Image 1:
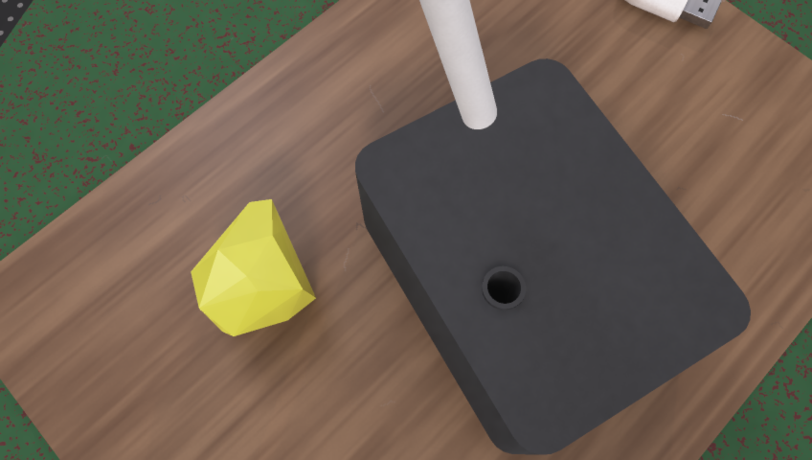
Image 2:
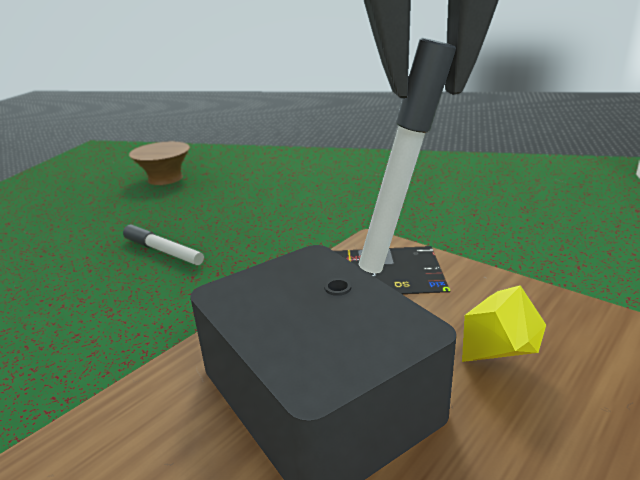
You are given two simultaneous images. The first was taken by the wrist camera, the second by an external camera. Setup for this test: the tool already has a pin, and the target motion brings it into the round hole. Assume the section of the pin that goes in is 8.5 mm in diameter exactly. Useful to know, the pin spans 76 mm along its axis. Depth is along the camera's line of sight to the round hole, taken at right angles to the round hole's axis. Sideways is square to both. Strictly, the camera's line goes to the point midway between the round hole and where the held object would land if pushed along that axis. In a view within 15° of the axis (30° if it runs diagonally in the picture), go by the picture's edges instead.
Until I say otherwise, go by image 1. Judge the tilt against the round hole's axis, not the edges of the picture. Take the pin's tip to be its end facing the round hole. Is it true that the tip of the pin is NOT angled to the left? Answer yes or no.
yes

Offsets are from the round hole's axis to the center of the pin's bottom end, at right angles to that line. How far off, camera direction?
30 mm too far from the camera.

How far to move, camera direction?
30 mm toward the camera.

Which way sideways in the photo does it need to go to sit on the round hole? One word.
right

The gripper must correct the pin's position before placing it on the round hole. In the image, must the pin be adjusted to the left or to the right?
To the right
